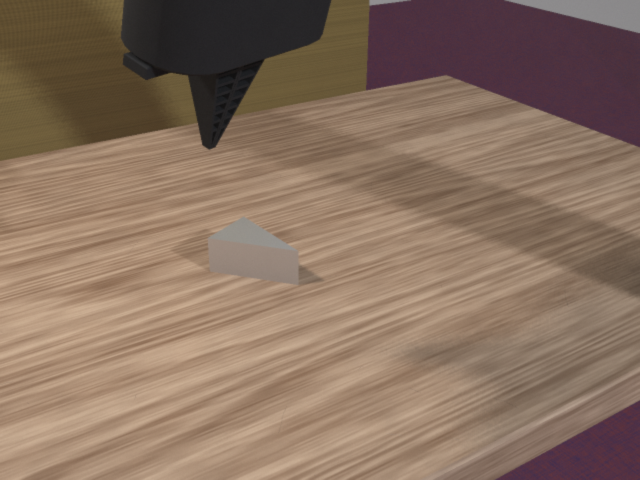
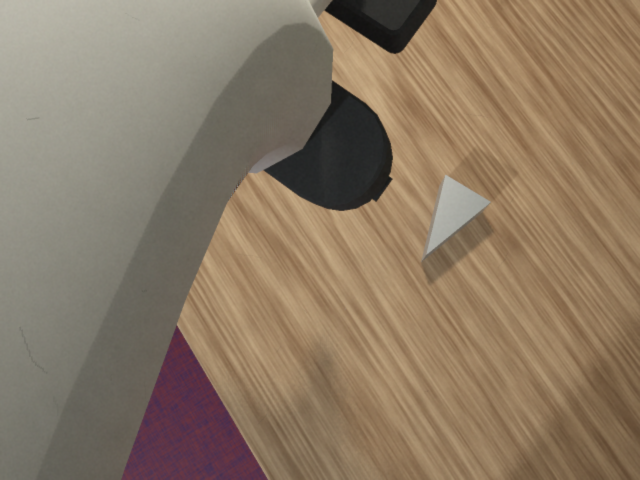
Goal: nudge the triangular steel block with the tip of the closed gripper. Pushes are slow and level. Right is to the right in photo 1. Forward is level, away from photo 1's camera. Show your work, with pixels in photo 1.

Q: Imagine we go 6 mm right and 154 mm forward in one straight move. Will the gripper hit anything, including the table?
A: Path of the gripper's tip: (209, 146) to (245, 66)
Height above the table: 139 mm to 139 mm
Nothing is in the way.
Answer: No.
